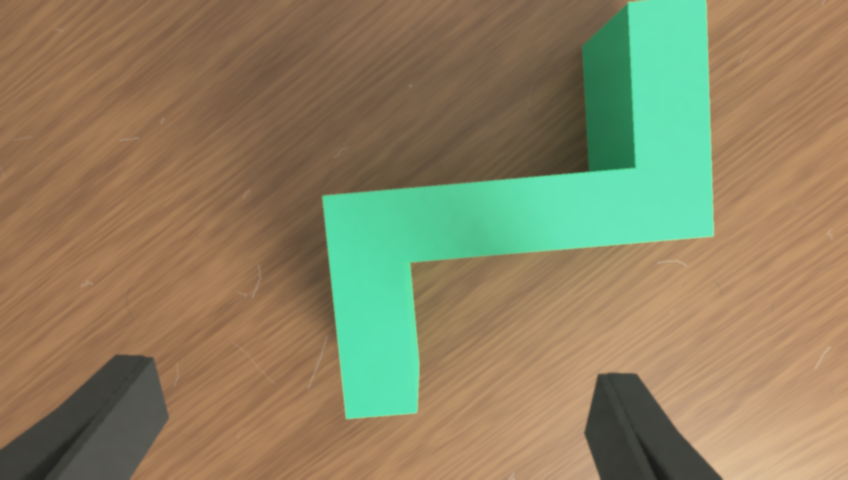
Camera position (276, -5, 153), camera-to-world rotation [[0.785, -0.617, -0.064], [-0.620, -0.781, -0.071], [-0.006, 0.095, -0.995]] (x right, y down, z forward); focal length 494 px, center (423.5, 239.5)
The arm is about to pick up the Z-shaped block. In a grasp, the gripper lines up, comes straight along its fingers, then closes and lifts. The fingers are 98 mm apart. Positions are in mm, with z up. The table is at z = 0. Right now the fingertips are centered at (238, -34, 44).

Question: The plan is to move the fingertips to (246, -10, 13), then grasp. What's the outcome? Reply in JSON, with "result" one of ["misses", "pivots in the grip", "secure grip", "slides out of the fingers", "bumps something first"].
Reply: {"result": "secure grip"}
